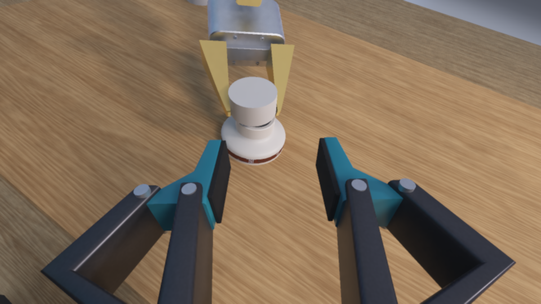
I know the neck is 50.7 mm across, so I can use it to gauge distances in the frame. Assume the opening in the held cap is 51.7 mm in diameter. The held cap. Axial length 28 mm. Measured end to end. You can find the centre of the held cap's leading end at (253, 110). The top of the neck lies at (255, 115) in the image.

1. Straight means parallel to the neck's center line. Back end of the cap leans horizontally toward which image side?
Left

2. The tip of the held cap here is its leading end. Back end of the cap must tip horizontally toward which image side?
Right

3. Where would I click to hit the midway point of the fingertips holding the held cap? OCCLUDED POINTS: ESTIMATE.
(254, 114)

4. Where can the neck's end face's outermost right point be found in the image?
(274, 118)

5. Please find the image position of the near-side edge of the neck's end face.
(254, 129)

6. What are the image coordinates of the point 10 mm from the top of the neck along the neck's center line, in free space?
(256, 109)

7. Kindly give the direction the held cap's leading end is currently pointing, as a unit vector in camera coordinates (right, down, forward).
[-0.04, 0.60, 0.80]

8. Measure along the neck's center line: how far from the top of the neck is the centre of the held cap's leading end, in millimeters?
9 mm

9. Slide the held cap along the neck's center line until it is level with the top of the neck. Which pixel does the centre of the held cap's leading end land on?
(252, 115)

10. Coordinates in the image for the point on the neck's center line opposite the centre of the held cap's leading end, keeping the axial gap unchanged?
(256, 110)
